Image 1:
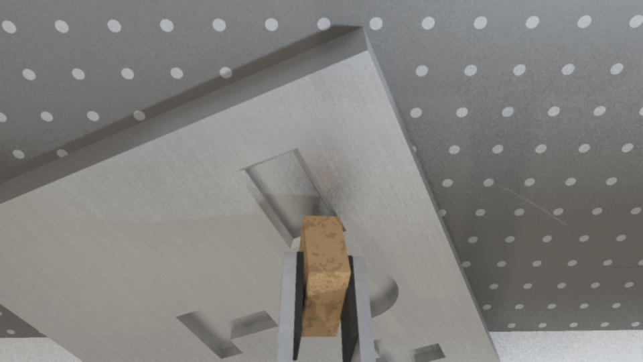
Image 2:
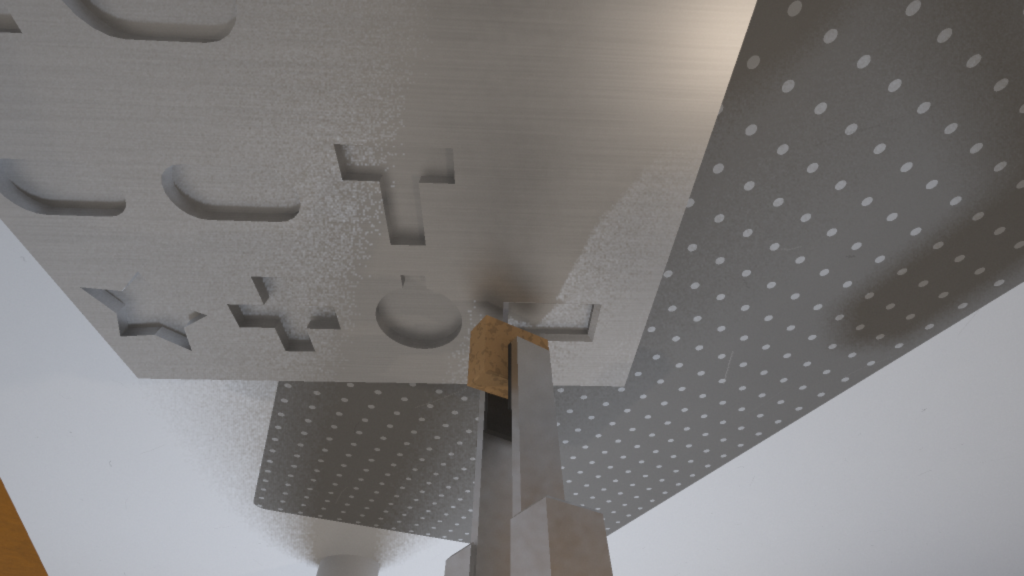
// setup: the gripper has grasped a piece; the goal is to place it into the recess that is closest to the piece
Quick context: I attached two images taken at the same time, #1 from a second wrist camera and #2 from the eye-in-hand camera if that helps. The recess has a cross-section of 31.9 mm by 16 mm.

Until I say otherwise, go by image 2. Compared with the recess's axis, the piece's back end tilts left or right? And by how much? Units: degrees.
right, 0.3°
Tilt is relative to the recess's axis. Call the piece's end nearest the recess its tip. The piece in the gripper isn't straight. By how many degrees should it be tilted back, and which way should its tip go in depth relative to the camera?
5.8°, tip away from the camera
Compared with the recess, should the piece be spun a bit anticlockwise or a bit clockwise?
anticlockwise
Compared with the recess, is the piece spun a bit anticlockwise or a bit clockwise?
clockwise
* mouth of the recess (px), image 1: [293, 202]
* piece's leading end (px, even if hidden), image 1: [316, 248]
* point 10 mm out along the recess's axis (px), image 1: [292, 226]
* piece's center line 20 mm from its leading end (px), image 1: [322, 298]
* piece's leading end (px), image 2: [509, 334]
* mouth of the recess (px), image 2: [550, 322]
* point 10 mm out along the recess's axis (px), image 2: [552, 342]
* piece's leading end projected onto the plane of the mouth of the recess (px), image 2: [509, 323]
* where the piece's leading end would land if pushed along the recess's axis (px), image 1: [316, 234]
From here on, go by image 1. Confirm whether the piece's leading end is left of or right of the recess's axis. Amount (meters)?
right, 0.0074 m
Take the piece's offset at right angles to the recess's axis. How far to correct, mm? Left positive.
7.4 mm
